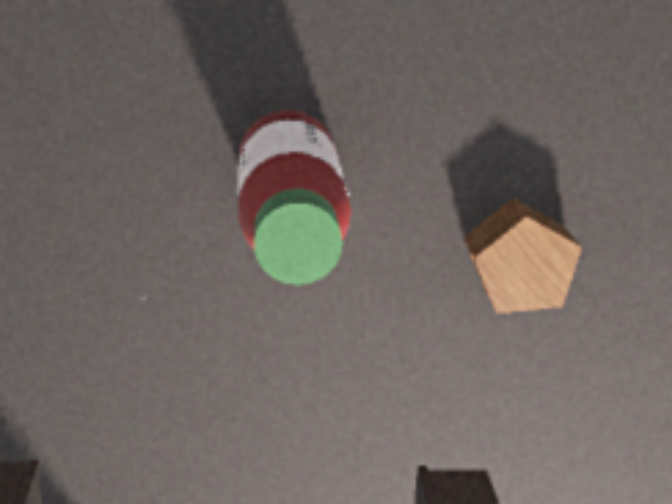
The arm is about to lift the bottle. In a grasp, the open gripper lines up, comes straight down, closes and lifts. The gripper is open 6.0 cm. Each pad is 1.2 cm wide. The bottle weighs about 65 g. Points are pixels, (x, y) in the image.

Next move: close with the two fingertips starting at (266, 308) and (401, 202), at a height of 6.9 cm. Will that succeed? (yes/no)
no
